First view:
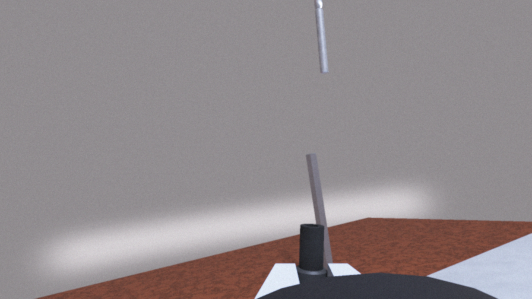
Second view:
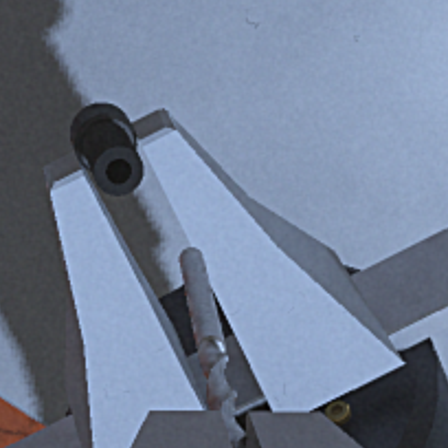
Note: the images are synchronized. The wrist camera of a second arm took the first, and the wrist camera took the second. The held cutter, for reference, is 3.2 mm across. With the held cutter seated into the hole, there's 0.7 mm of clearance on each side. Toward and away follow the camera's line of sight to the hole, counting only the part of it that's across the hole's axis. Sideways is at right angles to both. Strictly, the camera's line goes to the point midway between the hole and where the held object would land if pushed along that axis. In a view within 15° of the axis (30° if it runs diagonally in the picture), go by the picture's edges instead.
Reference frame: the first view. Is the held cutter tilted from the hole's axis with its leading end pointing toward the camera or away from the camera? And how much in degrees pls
toward, 1°
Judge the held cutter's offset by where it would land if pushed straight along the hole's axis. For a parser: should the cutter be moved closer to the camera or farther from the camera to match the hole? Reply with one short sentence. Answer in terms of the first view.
It should be moved closer to the camera.
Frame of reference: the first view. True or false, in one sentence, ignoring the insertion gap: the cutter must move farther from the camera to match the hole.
False, it must not move farther from the camera.
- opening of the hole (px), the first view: (312, 225)
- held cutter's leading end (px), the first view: (324, 73)
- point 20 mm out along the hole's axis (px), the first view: (313, 170)
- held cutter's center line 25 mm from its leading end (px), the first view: (318, 10)
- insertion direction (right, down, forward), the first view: [-0.03, 1.00, -0.04]
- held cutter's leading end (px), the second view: (191, 257)
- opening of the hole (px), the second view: (118, 171)
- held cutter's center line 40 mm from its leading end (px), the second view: (227, 419)
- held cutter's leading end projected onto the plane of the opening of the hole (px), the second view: (123, 130)
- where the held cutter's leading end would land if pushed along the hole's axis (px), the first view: (320, 223)
